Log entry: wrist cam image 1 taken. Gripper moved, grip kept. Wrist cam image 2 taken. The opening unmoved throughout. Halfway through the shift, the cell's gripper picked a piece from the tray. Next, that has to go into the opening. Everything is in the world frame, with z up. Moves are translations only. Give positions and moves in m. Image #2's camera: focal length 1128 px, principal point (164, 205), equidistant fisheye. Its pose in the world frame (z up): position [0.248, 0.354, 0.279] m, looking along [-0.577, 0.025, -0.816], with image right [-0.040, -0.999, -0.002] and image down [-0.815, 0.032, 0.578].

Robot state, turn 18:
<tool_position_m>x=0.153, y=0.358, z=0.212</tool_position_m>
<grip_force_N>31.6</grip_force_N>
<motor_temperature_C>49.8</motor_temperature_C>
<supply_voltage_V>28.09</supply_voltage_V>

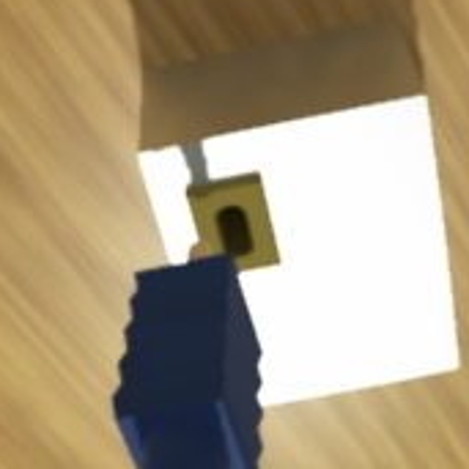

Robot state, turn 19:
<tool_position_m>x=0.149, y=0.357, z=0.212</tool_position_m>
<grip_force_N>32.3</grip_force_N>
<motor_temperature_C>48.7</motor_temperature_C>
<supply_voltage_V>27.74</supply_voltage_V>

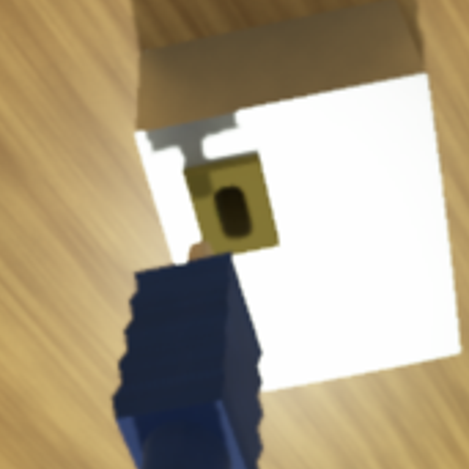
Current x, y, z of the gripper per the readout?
x=0.149, y=0.357, z=0.212
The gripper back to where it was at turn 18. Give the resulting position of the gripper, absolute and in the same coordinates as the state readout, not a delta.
x=0.153, y=0.358, z=0.212
